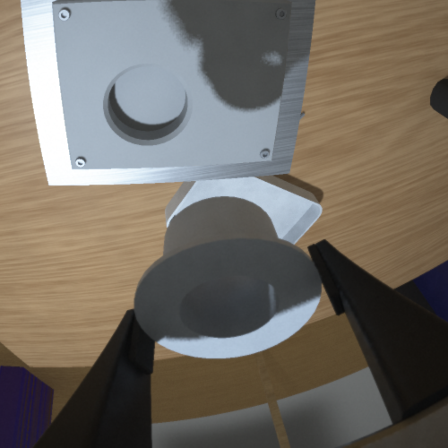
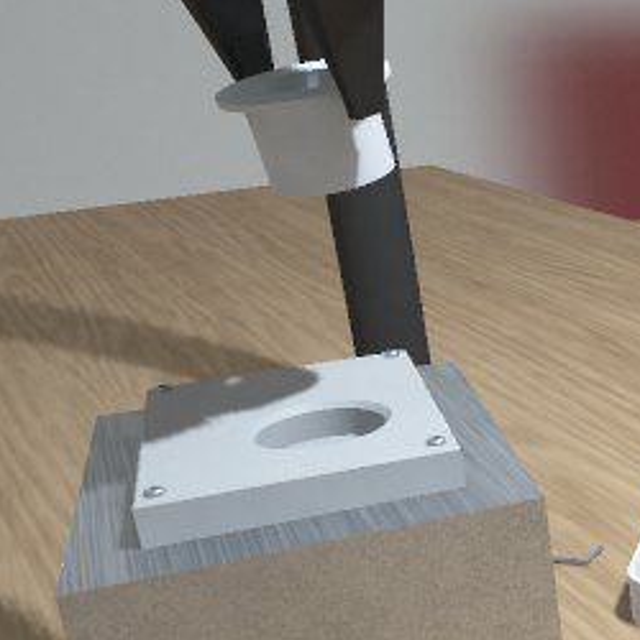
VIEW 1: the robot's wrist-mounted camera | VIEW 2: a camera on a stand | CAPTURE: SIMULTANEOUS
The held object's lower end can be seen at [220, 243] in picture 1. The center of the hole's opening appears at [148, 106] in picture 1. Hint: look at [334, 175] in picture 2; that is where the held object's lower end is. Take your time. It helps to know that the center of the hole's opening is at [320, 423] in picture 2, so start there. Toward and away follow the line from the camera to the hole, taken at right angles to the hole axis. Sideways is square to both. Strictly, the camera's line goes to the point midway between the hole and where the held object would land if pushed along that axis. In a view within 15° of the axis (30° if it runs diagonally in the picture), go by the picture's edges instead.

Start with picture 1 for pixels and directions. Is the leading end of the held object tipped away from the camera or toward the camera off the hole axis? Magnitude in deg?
Away, 9.1°
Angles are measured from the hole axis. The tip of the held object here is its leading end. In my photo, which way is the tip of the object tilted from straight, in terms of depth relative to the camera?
Away from the camera
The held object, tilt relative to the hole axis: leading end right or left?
Right
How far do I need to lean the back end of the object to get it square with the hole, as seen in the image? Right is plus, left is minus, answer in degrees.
5.3°
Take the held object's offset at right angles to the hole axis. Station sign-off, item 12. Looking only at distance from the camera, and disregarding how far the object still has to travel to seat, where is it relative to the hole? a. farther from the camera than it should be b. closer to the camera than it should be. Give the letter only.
a
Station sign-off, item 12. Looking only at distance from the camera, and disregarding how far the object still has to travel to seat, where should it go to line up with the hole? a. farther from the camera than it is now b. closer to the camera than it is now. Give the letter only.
b
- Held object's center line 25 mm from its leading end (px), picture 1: [228, 301]
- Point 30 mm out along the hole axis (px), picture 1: [149, 139]
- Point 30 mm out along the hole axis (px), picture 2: [301, 325]
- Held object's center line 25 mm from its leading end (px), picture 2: [306, 90]
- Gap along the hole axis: 68 mm
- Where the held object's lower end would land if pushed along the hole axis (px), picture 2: [372, 393]
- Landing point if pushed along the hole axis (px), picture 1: [191, 138]
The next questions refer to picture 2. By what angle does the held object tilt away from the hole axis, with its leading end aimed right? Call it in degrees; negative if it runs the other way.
7.8
